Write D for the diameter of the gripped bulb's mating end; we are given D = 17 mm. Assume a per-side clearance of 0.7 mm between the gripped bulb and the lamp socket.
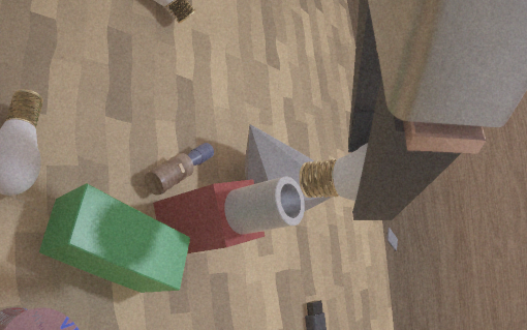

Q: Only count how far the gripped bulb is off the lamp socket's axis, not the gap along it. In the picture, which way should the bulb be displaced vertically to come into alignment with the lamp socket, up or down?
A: Down

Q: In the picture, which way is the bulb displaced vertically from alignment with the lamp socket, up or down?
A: Up

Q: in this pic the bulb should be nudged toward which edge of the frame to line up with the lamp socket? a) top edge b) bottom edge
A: b

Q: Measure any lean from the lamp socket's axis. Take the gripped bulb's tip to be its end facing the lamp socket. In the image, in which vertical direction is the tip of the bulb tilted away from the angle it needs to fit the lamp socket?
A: Up

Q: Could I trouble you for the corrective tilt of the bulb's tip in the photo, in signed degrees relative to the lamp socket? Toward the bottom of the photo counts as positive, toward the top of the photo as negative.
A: +8°

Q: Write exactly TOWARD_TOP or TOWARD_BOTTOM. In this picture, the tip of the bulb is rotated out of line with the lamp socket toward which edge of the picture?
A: TOWARD_TOP

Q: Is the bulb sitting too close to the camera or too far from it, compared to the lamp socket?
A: Too close
